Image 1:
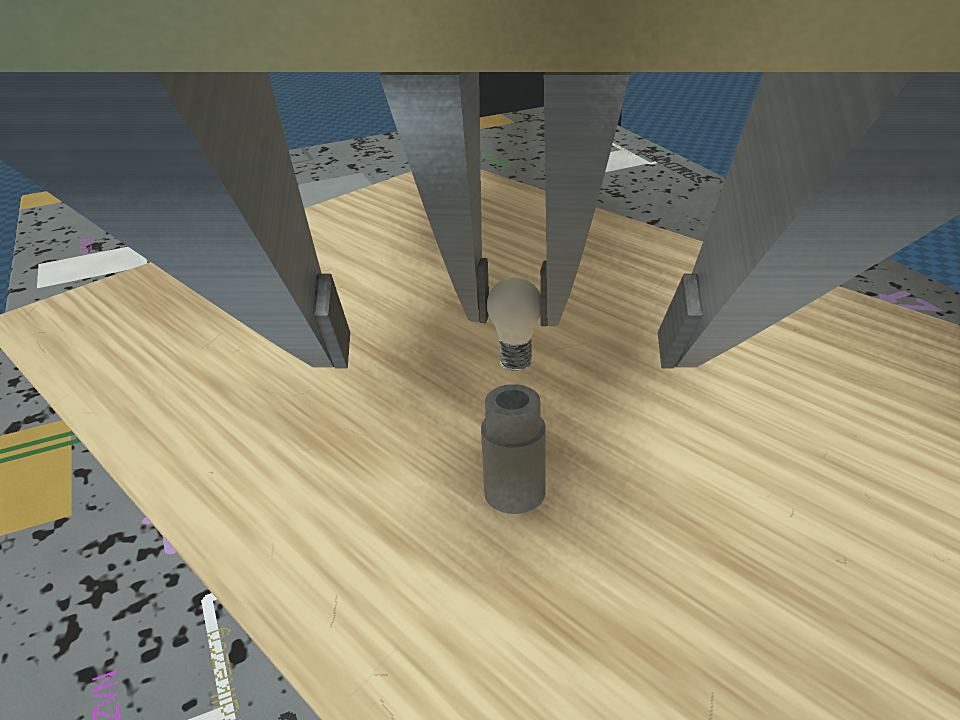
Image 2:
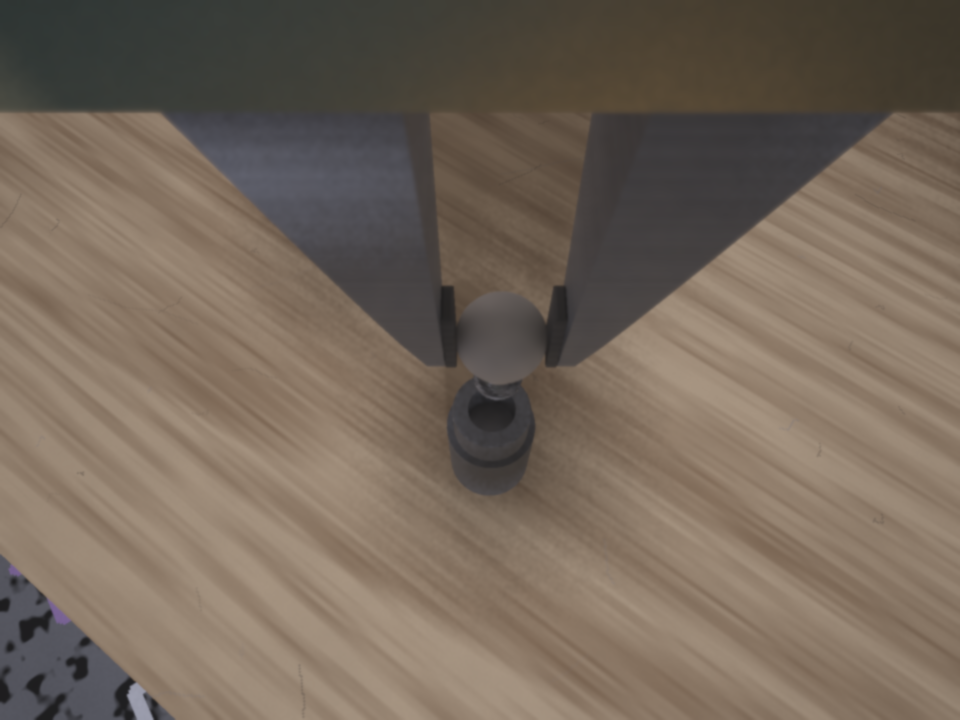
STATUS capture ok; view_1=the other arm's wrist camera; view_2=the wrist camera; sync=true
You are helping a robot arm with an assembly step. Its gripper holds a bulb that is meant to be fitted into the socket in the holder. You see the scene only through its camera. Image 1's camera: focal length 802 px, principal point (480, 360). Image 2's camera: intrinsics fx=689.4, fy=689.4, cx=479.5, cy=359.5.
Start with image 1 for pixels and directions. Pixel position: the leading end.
(515, 362)

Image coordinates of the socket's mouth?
(512, 399)

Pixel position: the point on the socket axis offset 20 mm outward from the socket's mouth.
(511, 354)

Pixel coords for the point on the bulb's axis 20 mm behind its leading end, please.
(514, 316)

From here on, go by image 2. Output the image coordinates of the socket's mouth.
(491, 409)

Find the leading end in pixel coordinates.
(497, 378)

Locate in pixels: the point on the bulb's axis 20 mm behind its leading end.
(500, 346)

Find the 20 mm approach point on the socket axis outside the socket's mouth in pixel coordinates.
(493, 380)

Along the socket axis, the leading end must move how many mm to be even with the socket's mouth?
15.0 mm

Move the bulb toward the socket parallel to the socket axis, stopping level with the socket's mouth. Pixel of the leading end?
(496, 399)

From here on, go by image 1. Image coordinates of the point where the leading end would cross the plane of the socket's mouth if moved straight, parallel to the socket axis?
(516, 395)

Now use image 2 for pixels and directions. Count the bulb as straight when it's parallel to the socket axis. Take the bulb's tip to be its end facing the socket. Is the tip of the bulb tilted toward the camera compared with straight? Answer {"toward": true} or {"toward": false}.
{"toward": false}

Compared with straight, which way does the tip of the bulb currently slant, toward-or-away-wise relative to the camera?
Away from the camera

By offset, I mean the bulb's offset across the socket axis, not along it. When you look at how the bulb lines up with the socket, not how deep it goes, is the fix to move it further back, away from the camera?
No
